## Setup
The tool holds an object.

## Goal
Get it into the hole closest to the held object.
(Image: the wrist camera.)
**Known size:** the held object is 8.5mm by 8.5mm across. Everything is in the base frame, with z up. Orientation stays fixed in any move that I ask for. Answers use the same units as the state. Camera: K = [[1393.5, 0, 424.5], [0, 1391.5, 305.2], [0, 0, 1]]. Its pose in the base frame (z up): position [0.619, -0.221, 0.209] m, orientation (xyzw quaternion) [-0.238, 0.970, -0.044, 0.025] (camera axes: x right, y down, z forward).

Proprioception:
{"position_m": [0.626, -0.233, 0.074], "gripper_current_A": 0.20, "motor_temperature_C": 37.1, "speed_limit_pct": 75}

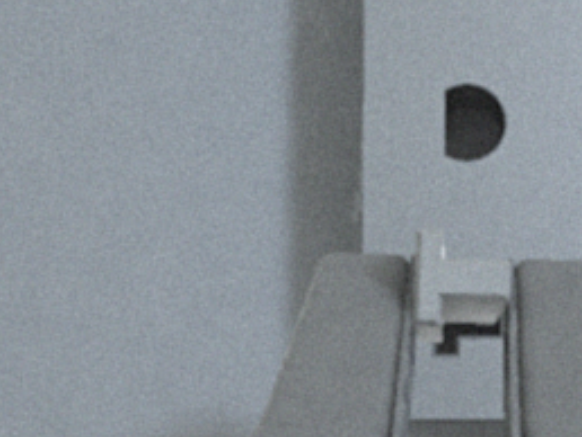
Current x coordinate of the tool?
0.626

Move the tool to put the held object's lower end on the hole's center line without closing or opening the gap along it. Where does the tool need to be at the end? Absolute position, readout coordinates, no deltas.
[0.625, -0.234, 0.074]

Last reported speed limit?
75%
